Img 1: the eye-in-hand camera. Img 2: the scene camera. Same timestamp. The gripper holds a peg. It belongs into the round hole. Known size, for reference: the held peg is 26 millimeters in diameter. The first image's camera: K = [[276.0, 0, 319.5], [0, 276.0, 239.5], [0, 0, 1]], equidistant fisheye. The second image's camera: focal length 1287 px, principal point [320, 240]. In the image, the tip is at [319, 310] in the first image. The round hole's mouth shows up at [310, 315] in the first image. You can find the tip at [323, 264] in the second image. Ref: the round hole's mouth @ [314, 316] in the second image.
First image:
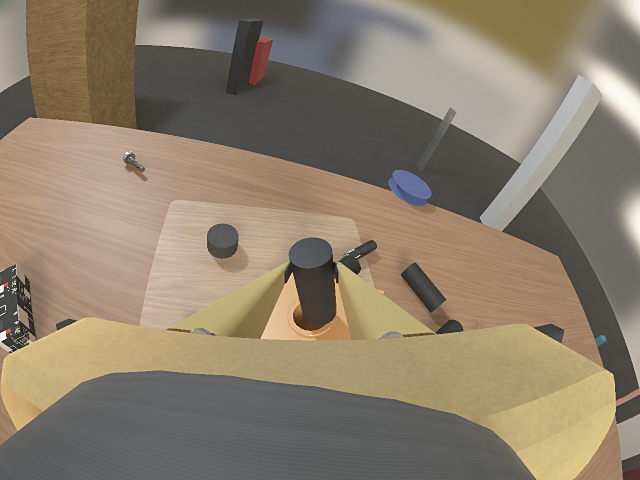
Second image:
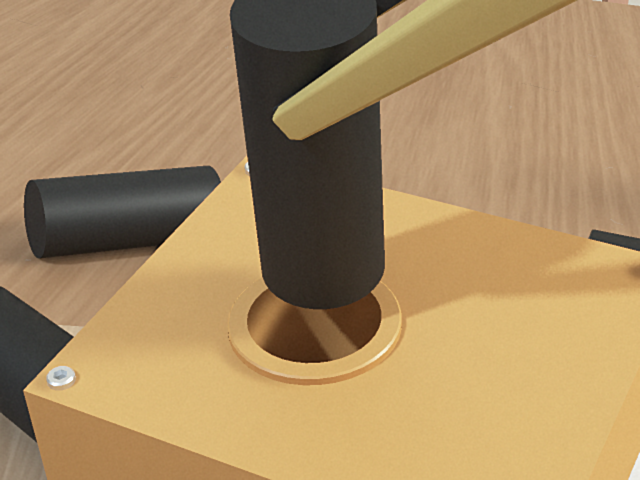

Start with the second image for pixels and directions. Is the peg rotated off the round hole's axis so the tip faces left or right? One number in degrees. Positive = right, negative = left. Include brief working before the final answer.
Tip at [323, 264]
50 mm back along its center line: [307, 67]
If it were straight, that would be at [309, 54]
The difference has a component of 2.6 px left
At about 5.44 px/mm, that's 2.6 / 5.44 = 0.5 mm
Its rear end leans asin(0.5 / 50) = 1° that way, so its tip points right
Answer: 1
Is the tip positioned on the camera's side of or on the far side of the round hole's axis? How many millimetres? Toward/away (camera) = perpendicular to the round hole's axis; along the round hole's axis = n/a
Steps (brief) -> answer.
The second image: tip at [323, 264], round hole at [314, 316]
The first image: tip at [319, 310], round hole at [310, 315]
Let g be the gap along the axis, d the offset away from the second image's camera, and s the offset to the right in the second image
s ≈ 2.6 mm
In the second image it looks 10.7 mm out along the axis: 0.75 g + 0.66 d = 10.7
In the first image it looks 6.7 mm across the axis (right is positive): 0.99 d + 0.12 s = 6.7
Solving: g = 8.6 mm, d = 6.5 mm
Answer: 6.5 mm to the far side
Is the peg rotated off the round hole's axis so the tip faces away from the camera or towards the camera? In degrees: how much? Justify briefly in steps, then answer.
Tip at [323, 264]
50 mm back along its center line: [307, 67]
If it were straight, that would be at [309, 54]
The difference has a component of 11.8 px towards the camera
At about 2.73 px/mm, that's 11.8 / 2.73 = 4.3 mm
Its rear end leans asin(4.3 / 50) = 5° that way, so its tip points away from the camera
Answer: 5° away
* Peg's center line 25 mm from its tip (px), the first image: [316, 290]
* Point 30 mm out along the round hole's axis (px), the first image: [309, 292]
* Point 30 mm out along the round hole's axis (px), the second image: [305, 200]
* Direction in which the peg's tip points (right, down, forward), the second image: [0.06, 0.73, 0.68]
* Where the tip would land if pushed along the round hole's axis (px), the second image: [325, 295]
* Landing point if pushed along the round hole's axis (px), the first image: [319, 316]
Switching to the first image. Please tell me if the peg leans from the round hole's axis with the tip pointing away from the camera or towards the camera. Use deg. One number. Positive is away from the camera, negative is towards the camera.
0
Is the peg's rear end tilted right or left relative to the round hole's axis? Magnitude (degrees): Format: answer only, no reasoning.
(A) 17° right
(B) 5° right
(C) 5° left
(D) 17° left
C
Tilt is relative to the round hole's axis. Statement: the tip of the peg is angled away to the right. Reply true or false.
true
